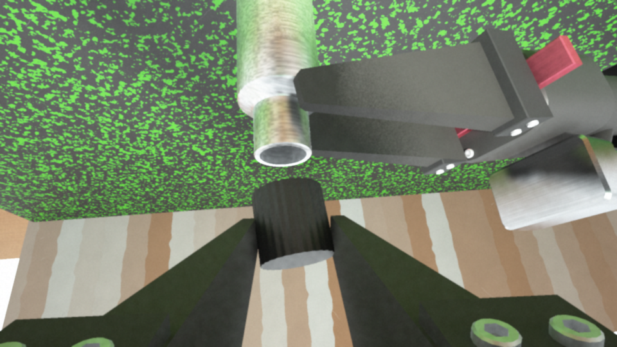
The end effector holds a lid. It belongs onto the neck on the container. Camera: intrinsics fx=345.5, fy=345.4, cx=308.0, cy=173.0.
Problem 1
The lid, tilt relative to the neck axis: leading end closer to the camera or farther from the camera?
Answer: Farther
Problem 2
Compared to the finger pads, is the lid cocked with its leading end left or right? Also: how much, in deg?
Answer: 8 deg left
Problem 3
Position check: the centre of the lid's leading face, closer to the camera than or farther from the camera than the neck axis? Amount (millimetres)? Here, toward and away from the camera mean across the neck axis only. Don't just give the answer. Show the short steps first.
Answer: Leading end at (286, 192), neck at (283, 155)
Gap along the axis ≈ 10.7 mm
Pushed straight on, it lands at (285, 167)
Its miss has a component of 11.7 px farther from the camera
Scale that way ≈ 0.99 px/mm
Offset = 11.7 / 0.99 = 11.8 mm
Answer: 11.8 mm farther
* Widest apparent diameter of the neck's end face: 55 px
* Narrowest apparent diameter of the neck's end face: 22 px
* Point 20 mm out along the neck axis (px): (286, 207)
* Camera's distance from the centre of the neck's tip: 13.0 cm
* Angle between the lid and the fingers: 56 deg
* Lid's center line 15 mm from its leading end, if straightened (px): (288, 230)
